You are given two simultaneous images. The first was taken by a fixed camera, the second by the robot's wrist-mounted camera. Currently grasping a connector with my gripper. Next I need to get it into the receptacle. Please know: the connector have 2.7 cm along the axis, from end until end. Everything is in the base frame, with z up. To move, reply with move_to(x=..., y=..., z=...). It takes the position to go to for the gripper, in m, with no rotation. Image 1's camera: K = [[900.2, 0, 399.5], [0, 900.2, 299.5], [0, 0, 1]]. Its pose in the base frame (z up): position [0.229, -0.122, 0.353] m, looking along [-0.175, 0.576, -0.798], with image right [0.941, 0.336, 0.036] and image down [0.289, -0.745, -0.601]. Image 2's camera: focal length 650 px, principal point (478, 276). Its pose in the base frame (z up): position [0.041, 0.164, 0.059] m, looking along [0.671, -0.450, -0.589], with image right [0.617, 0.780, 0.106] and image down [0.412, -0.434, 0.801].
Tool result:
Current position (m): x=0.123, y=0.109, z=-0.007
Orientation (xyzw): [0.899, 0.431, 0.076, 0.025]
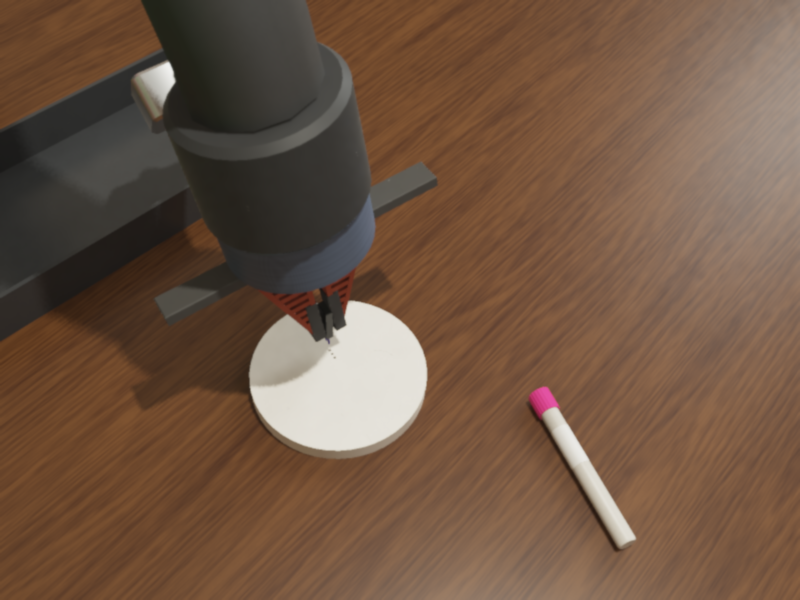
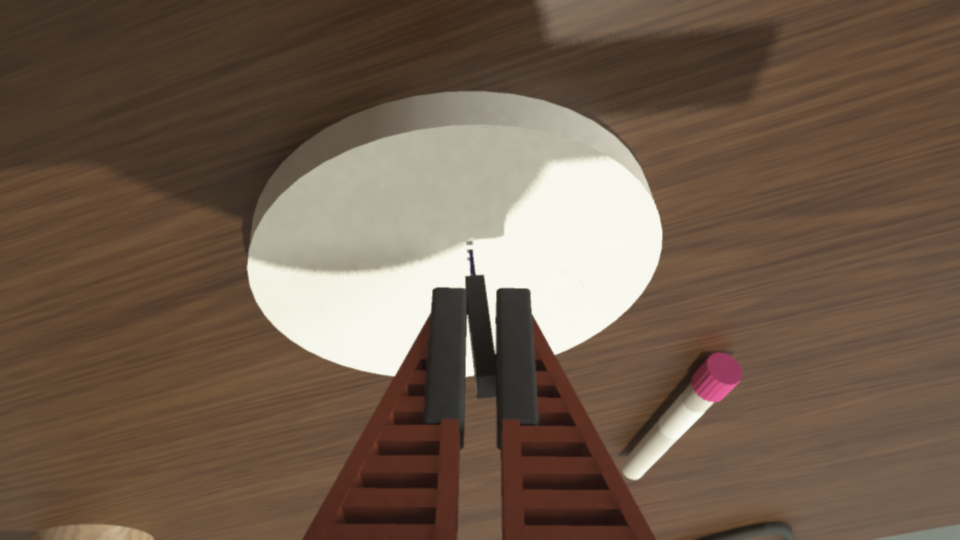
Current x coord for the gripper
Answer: 0.123
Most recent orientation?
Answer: [0.899, 0.431, 0.076, 0.025]
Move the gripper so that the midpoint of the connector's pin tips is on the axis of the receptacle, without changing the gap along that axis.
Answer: move_to(x=0.127, y=0.106, z=-0.007)
